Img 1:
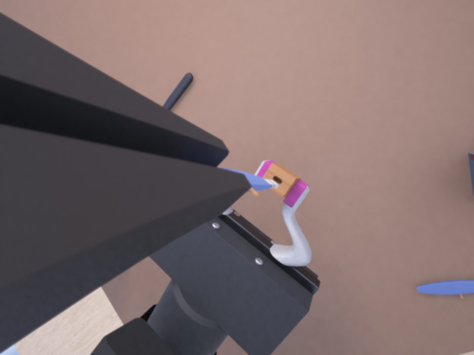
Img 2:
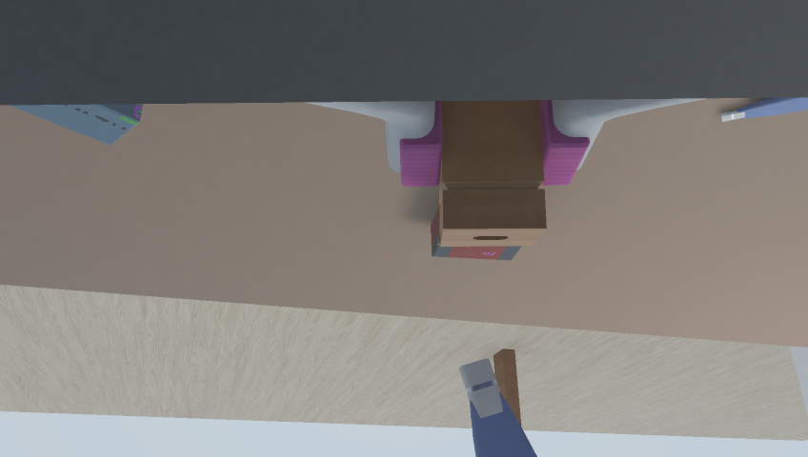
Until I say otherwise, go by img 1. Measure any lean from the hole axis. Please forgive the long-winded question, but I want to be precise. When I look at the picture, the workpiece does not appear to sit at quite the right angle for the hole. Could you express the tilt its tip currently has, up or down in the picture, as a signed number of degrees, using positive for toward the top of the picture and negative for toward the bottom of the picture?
-4°

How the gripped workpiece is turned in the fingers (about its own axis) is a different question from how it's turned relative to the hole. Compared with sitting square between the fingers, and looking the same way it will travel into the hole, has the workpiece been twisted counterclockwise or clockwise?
counterclockwise

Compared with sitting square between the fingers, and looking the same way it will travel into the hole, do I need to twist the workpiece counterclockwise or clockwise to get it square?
clockwise

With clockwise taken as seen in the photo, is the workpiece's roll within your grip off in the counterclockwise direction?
Yes

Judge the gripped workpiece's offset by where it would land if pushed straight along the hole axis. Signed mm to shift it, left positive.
2.6 mm

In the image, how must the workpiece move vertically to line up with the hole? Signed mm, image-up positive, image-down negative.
+1.9 mm

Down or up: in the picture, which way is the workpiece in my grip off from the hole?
down

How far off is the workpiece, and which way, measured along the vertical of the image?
1.9 mm toward the bottom

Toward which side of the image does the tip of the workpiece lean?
Right
